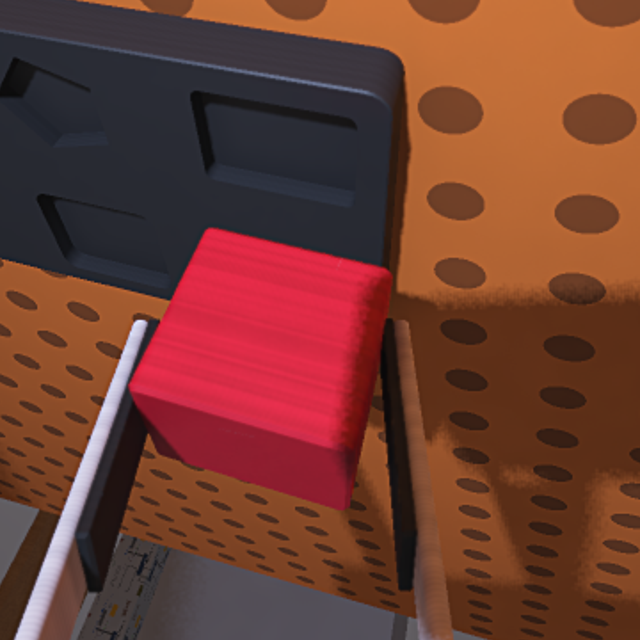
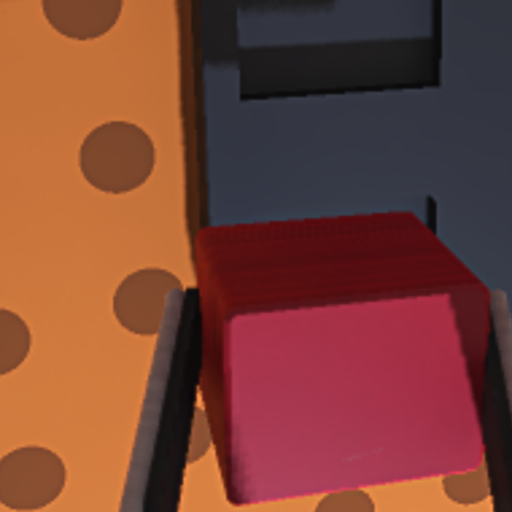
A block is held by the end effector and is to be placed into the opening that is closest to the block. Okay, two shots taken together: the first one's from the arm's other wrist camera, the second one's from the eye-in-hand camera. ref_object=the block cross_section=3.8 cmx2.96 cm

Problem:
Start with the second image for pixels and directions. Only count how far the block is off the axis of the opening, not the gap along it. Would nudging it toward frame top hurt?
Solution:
Yes
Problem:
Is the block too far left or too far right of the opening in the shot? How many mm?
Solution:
Left, 14.1 mm
